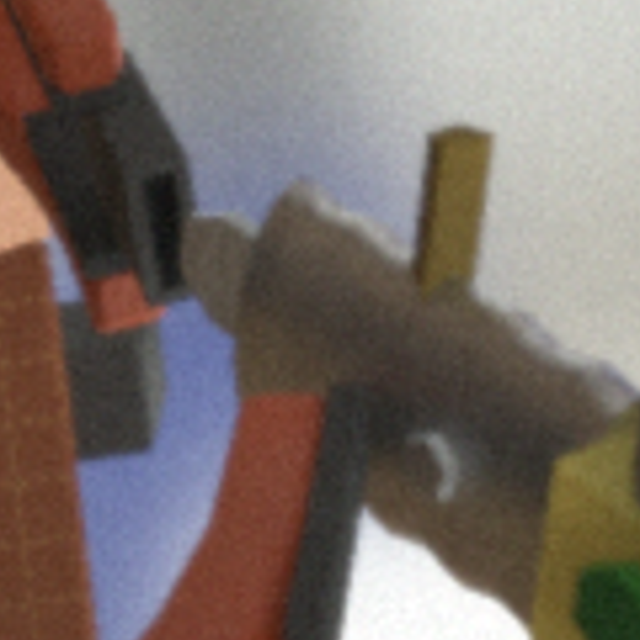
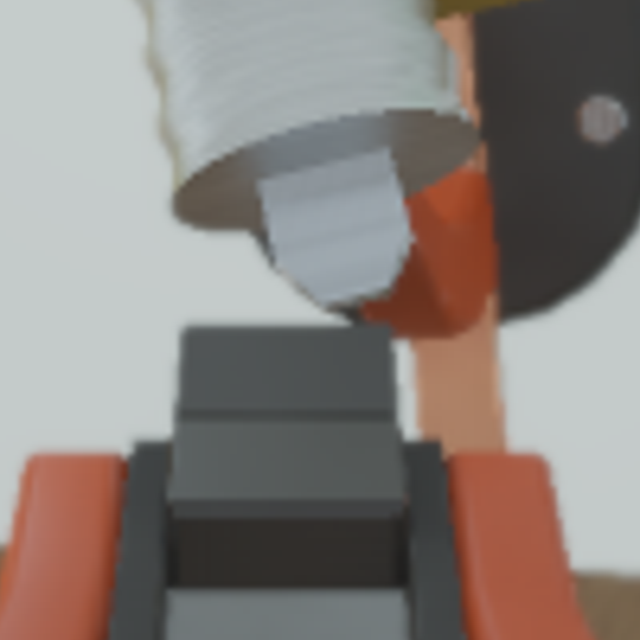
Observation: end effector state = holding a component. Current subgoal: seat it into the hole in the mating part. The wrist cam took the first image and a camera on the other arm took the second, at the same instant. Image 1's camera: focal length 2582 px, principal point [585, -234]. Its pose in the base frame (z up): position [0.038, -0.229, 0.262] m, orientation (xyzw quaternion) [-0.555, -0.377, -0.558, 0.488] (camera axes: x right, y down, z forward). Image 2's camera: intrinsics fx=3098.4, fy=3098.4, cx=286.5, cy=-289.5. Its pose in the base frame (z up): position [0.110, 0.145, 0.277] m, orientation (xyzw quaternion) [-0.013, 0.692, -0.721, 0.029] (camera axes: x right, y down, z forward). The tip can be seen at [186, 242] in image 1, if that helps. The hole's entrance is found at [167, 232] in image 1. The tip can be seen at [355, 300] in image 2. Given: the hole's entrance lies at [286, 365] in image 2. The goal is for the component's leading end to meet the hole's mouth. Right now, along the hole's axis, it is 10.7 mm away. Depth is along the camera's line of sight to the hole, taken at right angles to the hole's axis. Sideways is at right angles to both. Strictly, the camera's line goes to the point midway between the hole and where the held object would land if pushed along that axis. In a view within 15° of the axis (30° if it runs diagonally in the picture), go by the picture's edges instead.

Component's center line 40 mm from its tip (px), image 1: [563, 498]
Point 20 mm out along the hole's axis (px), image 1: [226, 348]
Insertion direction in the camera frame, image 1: [-0.36, -0.26, 0.90]
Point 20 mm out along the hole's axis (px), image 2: [286, 243]
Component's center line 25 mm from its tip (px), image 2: [293, 41]
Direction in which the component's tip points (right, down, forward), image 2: [0.15, 0.56, -0.81]
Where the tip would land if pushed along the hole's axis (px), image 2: [359, 368]
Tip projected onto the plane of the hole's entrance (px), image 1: [156, 184]
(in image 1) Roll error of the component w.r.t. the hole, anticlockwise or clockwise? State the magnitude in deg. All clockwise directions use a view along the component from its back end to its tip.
Clockwise, 12.6°
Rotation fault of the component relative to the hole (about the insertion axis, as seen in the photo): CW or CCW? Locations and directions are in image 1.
CW
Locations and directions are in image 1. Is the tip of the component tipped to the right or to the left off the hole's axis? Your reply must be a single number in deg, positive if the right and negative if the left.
-20.0
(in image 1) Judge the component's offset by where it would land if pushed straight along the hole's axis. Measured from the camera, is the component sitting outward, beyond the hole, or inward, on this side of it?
Inward
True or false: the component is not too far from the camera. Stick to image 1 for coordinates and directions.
True
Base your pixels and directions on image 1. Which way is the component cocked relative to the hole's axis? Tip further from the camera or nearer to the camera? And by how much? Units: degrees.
Nearer, 15.3°
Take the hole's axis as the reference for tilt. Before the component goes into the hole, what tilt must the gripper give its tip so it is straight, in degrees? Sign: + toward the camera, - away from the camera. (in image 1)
-15.3°
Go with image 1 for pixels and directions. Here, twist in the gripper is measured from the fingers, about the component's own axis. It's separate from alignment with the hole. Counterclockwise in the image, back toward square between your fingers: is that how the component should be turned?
Yes
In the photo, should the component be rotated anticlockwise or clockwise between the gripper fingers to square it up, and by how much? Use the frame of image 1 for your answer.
It should be rotated 12.9° anticlockwise between the fingers.
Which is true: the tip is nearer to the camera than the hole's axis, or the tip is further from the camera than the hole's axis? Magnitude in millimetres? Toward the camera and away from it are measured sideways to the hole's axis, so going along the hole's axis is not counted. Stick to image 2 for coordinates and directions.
Further, 0.3 mm
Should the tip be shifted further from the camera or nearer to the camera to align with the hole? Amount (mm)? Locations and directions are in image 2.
Nearer, 0.3 mm
